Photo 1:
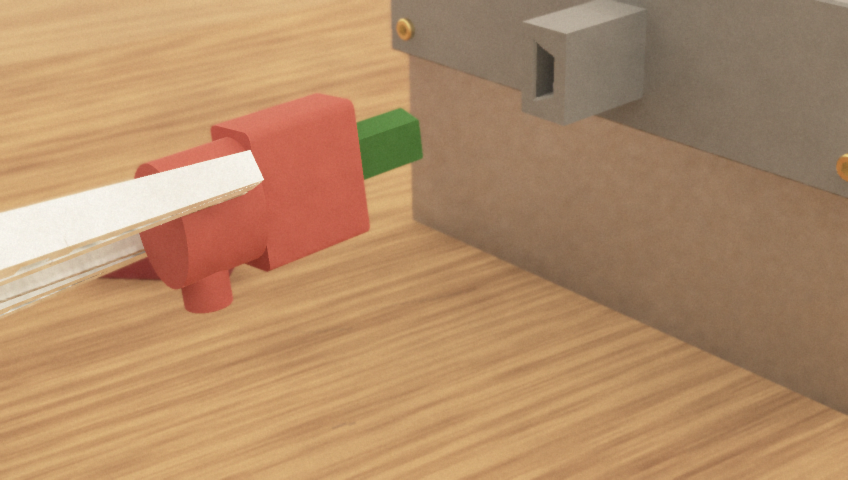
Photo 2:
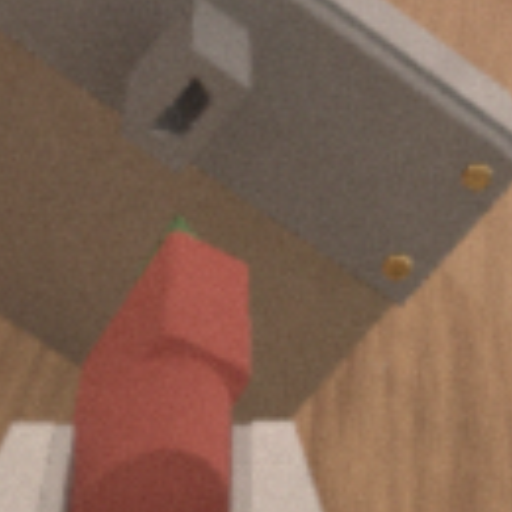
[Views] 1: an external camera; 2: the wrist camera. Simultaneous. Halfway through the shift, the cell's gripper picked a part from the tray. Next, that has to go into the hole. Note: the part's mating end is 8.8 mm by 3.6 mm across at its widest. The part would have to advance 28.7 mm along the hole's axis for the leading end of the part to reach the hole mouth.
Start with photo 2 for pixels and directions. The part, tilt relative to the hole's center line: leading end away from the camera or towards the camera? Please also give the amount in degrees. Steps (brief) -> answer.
Leading end at [171, 249]
30 mm back along its center line: [155, 426]
If it were straight, that would be at [158, 423]
The difference has a component of 3.3 px away from the camera
At about 9.49 px/mm, that's 3.3 / 9.49 = 0.3 mm
Its tail end leans asin(0.3 / 30) = 1° that way, so its leading end points towards the camera
Answer: 1 deg towards

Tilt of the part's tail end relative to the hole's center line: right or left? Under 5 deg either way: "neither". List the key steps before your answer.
Leading end at [171, 249]
30 mm back along its center line: [155, 426]
If it were straight, that would be at [158, 423]
The difference has a component of 2.6 px left
At about 11.03 px/mm, that's 2.6 / 11.03 = 0.2 mm
Its tail end leans asin(0.2 / 30) = 0° that way
Answer: neither

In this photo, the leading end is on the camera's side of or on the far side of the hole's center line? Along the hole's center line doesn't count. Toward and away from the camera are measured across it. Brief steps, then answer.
Photo 2: leading end at [171, 249], hole at [185, 112]
Photo 1: leading end at [413, 137], hole at [543, 73]
Let g be the gap along the axis, d the offset away from photo 2's camera, and s the offset to the right in photo 2
s ≈ -0.5 mm
In photo 2 it looks 15.0 mm out along the axis: 0.43 g + 0.9 d = 15.0
In photo 1 it looks 20.8 mm out along the axis: 0.72 g - 0.09 d - 0.69 s = 20.8
Solving: g = 28.8 mm, d = 2.9 mm
Answer: Far side

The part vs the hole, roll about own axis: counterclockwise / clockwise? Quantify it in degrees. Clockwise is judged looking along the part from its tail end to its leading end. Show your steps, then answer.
Across its leading end, its midline runs from [156, 242] to [185, 256]
Matched to the hole, that would run from [158, 240] to [184, 258]
So it's rolled about 7° counterclockwise
Answer: 7 deg counterclockwise

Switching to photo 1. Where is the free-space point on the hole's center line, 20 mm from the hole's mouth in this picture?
[451, 103]

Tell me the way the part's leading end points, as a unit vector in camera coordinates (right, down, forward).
[0.74, -0.31, 0.59]

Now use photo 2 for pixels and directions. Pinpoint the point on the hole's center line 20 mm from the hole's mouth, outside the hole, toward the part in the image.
[179, 188]

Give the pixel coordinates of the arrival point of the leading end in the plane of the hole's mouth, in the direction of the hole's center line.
[179, 132]

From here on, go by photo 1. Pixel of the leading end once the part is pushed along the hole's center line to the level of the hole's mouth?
[548, 91]
